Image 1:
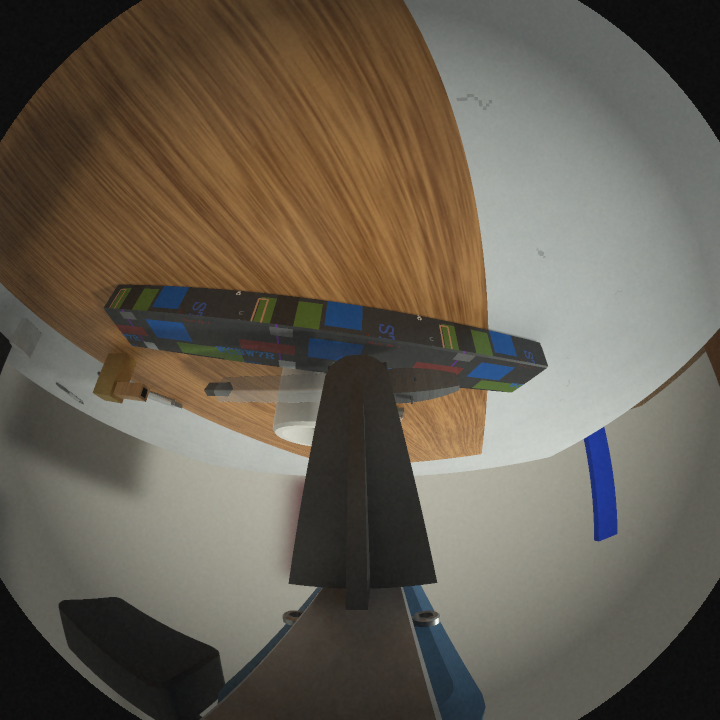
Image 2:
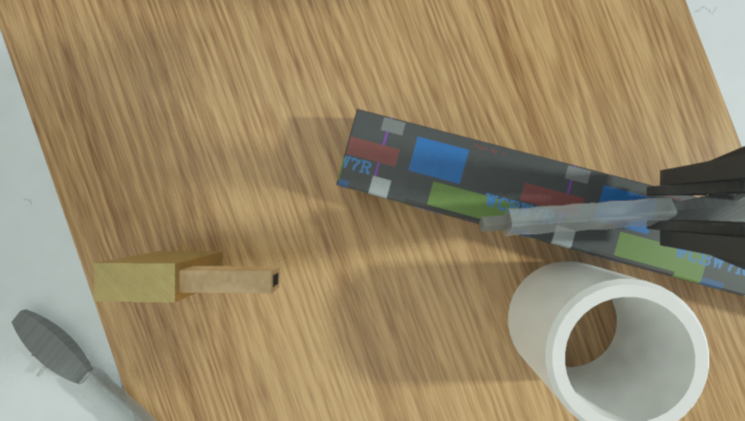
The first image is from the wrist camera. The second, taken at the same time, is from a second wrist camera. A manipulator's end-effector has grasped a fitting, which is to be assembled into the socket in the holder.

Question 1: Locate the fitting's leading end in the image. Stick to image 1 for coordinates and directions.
(208, 389)
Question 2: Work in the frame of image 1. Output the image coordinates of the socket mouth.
(144, 392)
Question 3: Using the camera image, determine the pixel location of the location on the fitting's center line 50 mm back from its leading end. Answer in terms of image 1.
(348, 387)
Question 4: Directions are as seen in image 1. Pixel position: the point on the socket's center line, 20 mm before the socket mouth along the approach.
(168, 394)
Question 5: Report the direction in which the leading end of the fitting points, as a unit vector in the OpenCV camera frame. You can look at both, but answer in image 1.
[-0.99, 0.05, 0.14]
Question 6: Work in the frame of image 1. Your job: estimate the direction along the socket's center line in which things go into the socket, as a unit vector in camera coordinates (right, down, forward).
[-1.00, 0.01, 0.08]
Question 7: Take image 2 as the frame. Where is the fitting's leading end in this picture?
(481, 224)
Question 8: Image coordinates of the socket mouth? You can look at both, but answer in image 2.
(275, 279)
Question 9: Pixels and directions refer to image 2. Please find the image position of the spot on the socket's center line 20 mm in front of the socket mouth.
(344, 280)
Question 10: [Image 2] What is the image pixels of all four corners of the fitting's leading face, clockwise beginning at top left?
(481, 216), (483, 226), (480, 231), (478, 222)
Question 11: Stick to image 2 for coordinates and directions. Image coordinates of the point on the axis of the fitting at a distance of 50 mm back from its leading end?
(674, 210)
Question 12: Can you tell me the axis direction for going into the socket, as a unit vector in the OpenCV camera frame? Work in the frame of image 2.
[-1.00, 0.00, 0.05]
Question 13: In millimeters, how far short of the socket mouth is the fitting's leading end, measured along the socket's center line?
57 mm
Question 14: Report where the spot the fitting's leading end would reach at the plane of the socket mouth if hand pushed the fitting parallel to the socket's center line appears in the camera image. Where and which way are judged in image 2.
(272, 223)
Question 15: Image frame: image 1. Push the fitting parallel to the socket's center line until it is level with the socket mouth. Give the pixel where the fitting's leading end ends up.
(120, 383)
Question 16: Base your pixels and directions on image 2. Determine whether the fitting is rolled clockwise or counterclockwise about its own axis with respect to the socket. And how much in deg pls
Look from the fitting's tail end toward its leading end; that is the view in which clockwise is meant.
Hard to tell from this view: somewhere between 33° clockwise and 2° clockwise. A closer look or another angle would help.
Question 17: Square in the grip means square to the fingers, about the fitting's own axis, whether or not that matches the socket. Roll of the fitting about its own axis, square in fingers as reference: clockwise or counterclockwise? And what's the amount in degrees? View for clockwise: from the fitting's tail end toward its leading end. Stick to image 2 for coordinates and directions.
Can't tell exactly from this view: probably between 37° clockwise and 6° clockwise. I'd look again from closer, or from another side.
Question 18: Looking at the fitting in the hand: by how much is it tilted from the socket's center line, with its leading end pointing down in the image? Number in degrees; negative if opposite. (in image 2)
4
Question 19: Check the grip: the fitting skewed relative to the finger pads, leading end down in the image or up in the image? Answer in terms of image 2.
Down
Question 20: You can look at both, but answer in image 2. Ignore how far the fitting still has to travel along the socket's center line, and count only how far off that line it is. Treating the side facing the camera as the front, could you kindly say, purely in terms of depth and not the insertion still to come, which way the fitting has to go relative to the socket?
Toward the back
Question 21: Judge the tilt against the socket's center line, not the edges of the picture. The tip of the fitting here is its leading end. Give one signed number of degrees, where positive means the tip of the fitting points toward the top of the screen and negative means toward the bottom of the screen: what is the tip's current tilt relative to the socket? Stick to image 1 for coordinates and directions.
-2
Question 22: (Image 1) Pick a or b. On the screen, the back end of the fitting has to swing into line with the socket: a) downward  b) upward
a
